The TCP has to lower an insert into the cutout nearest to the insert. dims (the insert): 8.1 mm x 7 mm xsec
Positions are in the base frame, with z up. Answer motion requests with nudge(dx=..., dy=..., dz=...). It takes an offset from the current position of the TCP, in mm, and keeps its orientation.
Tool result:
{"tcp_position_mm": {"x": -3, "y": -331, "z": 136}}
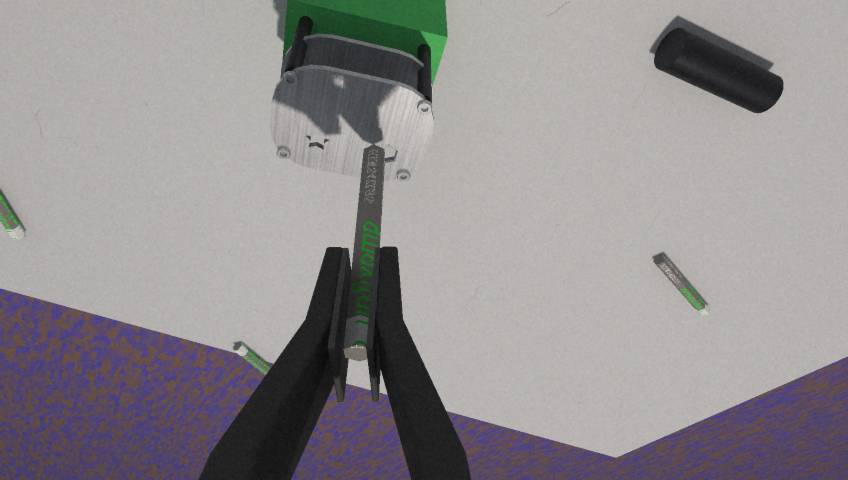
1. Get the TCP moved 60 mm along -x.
nudge(dx=-60, dy=0, dz=0)
